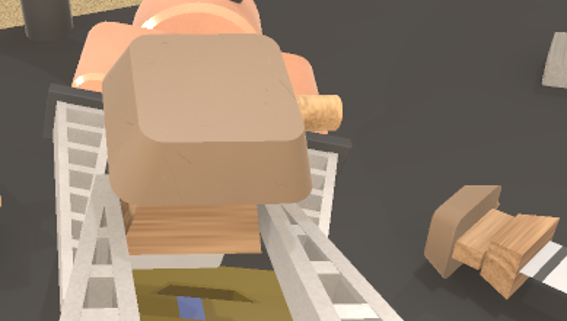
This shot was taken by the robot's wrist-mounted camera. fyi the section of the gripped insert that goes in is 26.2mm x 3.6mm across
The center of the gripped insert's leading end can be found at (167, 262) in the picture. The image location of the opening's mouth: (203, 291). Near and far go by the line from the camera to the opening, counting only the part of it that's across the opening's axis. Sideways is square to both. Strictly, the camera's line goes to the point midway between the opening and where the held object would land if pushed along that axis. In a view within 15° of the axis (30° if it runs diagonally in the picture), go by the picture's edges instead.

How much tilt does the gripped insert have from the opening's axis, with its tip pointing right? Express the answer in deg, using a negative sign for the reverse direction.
0
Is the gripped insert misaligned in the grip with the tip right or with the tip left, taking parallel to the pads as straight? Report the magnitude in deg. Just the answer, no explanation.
0 degrees
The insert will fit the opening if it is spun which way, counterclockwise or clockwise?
clockwise
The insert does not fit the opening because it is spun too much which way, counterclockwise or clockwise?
counterclockwise
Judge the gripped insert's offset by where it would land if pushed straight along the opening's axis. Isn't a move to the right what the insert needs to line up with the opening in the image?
Yes
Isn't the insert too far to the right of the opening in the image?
No
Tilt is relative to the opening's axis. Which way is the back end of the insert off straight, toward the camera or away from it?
Toward the camera, by 16°.
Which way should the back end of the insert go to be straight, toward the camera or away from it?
Away from the camera, by 16°.
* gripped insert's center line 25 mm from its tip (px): (181, 205)
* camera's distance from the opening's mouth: 18.4 cm
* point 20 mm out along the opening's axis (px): (223, 235)
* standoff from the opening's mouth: 9 mm
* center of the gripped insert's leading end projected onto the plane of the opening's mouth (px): (160, 286)
